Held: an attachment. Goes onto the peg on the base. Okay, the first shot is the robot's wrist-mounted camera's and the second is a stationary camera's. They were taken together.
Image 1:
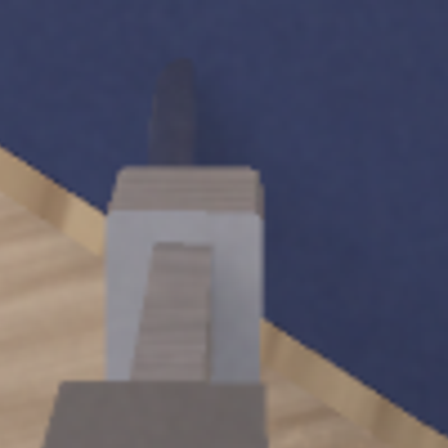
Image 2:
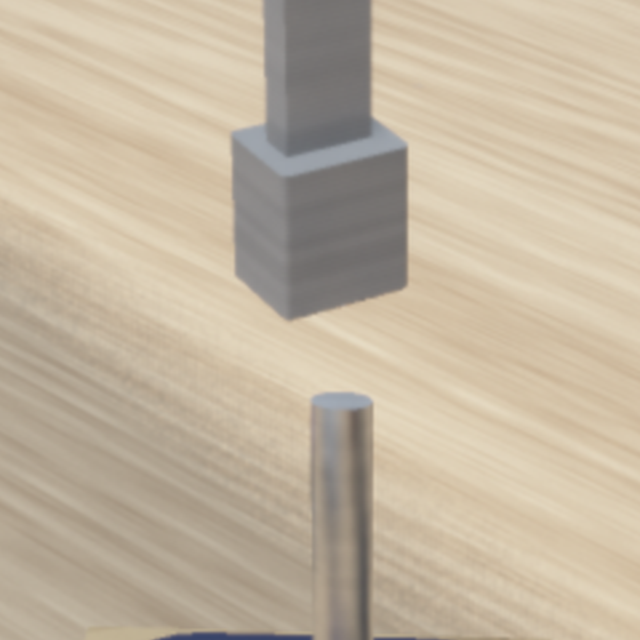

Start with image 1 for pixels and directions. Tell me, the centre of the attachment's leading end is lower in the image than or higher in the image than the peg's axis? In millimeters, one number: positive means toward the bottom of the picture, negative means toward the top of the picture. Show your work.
Leading end at (189, 253), peg at (167, 228)
Gap along the axis ≈ 10.4 mm
Pushed straight on, it lands at (189, 215)
Its miss has a component of 13.6 px toward the top of the picture
Scale that way ≈ 14.16 px/mm
Offset = 13.6 / 14.16 = 1.0 mm
Answer: -1.0
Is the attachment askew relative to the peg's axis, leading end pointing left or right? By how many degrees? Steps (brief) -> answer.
Leading end at (189, 253)
30 mm back along its center line: (173, 391)
If it were straight, that would be at (187, 401)
The difference has a component of 14.4 px left
At about 19.48 px/mm, that's 14.4 / 19.48 = 0.7 mm
Its tail end leans asin(0.7 / 30) = 1° that way, so its leading end points right
Answer: right, 1°
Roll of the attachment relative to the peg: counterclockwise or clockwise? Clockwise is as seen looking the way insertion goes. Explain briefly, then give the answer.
Across its leading end, its midline runs from (118, 252) to (260, 254)
Matched to the peg, that would run from (130, 214) to (247, 292)
So it's rolled about 34° counterclockwise
Answer: counterclockwise
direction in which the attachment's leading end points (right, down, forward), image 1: [0.05, -0.14, 0.99]
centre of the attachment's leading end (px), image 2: (321, 282)
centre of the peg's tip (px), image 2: (341, 400)
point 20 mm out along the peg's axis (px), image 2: (340, 179)
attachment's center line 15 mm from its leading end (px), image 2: (319, 114)
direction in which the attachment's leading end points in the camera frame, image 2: [-0.05, 0.87, 0.50]
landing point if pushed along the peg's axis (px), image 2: (322, 395)
